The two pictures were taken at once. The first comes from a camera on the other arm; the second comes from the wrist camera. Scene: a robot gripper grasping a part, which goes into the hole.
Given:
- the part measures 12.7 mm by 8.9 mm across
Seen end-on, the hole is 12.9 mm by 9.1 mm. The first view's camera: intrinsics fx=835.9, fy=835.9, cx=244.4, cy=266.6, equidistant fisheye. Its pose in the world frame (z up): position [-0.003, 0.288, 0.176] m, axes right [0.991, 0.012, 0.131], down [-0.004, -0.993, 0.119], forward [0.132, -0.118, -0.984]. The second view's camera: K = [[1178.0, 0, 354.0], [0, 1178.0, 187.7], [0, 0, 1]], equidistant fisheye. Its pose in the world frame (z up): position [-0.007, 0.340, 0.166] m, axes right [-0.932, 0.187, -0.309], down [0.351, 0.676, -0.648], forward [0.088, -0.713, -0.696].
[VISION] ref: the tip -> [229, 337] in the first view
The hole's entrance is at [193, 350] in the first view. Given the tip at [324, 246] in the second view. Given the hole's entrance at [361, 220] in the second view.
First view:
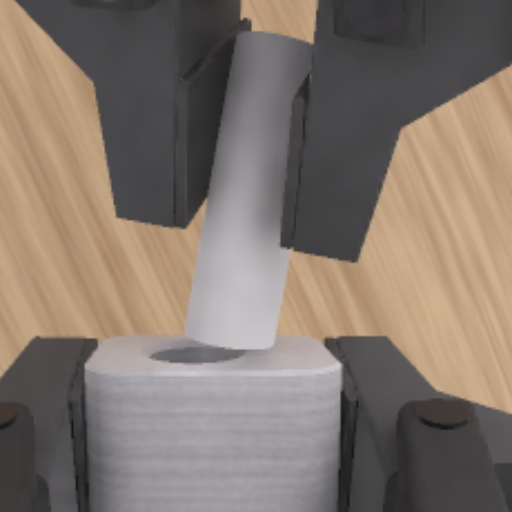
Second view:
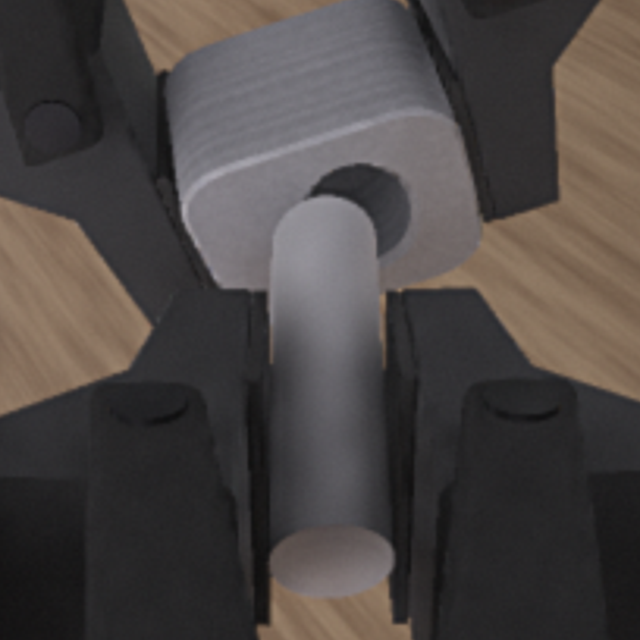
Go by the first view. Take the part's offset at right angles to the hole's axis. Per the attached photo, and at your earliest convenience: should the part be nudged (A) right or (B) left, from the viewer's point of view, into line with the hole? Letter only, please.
B
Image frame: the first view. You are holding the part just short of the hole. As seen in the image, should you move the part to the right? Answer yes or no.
No
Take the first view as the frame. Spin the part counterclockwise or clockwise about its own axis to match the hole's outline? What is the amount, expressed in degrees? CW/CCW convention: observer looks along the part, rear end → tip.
Counterclockwise, 18°
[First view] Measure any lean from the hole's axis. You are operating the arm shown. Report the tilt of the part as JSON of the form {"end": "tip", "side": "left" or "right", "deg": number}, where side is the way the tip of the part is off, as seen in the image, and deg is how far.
{"end": "tip", "side": "left", "deg": 10}
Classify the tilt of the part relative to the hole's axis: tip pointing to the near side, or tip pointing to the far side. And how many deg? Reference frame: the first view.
Far side, 1°
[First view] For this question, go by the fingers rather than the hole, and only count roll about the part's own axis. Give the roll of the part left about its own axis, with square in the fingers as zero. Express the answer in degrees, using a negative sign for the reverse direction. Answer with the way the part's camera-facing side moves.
3
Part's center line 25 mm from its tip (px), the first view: [273, 93]
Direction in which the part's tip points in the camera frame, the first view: [-0.18, 0.98, 0.09]
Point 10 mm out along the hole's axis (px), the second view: [386, 309]
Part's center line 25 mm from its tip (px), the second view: [329, 504]
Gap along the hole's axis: 1.3 mm
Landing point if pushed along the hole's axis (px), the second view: [321, 234]
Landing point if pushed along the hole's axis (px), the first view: [229, 350]
